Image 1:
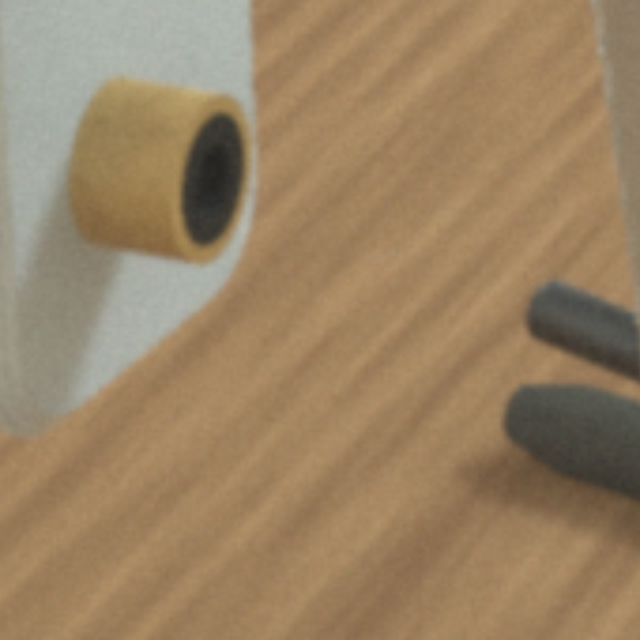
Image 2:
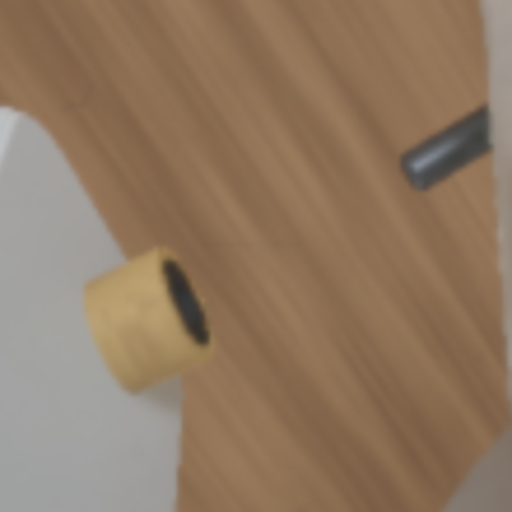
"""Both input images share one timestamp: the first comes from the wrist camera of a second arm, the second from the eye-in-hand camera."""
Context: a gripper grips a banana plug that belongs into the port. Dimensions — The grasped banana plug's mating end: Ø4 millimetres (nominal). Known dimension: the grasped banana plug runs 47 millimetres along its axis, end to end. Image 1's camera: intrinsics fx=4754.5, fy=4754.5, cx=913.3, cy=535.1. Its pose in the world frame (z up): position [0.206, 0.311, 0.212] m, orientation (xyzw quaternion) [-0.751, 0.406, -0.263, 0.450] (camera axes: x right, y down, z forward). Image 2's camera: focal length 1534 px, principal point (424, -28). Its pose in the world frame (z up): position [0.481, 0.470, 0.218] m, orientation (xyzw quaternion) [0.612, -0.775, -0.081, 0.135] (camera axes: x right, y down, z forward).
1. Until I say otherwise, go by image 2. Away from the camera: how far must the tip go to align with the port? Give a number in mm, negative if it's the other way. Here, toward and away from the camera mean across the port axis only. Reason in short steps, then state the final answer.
Image 2: tip at (407, 176), port at (186, 302)
Image 1: tip at (535, 304), port at (212, 179)
Let g be the gap along the axis, d the offset away from image 2's camera, and s the offset downward in image 2
s ≈ -1.7 mm
In image 2 it looks 22.4 mm out along the axis: 0.97 g + 0.25 d = 22.4
In image 1 it looks 4.1 mm across the axis (down is positive): 1.0 d + 0.01 s = 4.1
Solving: g = 22.0 mm, d = 4.1 mm
=> -4.1

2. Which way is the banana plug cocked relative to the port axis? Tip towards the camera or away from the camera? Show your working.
If it were straight, the banana plug would be seen about 85° from end-on
It's seen about 97° from end-on
Its rear end leans 97 - 85 = 12° away from the camera, so its tip points towards the camera
=> Towards

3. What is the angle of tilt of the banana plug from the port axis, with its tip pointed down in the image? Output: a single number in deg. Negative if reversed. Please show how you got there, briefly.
Tip at (407, 176)
10 mm back along its center line: (499, 120)
If it were straight, that would be at (506, 129)
The difference has a component of 11.2 px up in the image
At about 11.02 px/mm, that's 11.2 / 11.02 = 1.0 mm
Its rear end leans asin(1.0 / 10) = 6° that way, so its tip points down in the image
=> 6
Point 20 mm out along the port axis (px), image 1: (505, 231)
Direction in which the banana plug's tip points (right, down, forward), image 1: [-0.91, -0.39, 0.17]
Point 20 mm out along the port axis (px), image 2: (390, 205)
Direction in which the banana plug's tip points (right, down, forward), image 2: [-0.85, 0.49, -0.20]
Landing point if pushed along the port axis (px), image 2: (189, 280)
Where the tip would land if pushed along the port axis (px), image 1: (213, 246)
